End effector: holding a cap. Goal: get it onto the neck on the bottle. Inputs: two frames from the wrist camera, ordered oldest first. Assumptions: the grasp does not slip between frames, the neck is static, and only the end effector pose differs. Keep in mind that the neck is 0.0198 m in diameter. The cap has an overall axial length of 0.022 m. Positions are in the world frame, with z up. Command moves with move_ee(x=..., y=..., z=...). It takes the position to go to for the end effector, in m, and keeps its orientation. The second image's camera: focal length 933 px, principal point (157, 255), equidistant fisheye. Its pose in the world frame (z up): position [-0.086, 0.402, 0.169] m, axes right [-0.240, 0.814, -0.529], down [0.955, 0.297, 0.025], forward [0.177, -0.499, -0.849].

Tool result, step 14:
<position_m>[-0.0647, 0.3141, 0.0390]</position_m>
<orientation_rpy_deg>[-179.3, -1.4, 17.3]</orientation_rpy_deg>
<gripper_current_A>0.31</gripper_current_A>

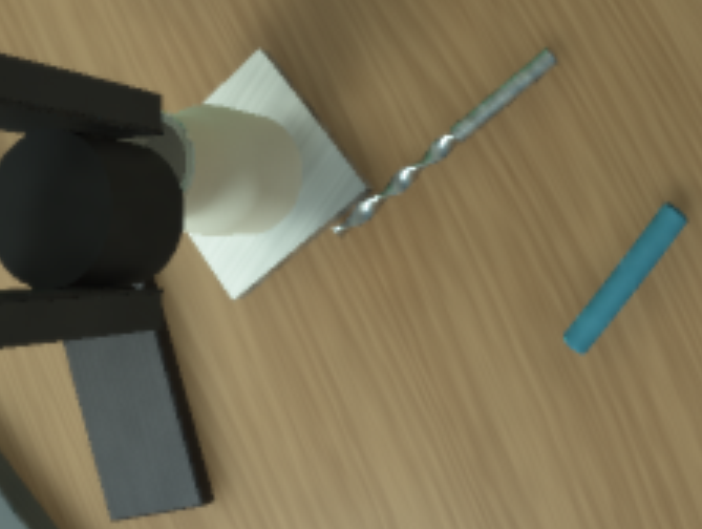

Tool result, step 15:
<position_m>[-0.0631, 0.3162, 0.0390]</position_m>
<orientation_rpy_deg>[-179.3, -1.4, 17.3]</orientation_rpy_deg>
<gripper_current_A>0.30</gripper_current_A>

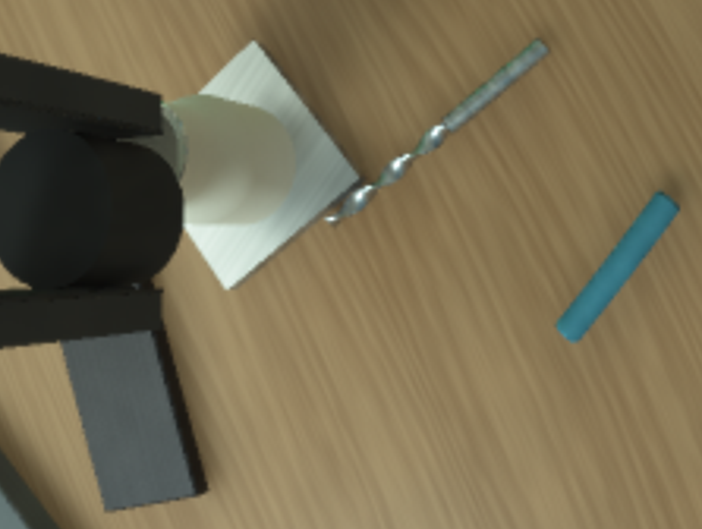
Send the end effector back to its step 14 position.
move_ee(x=-0.0647, y=0.3141, z=0.0390)
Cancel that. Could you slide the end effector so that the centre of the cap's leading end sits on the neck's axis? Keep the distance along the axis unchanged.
move_ee(x=-0.0737, y=0.3114, z=0.0390)
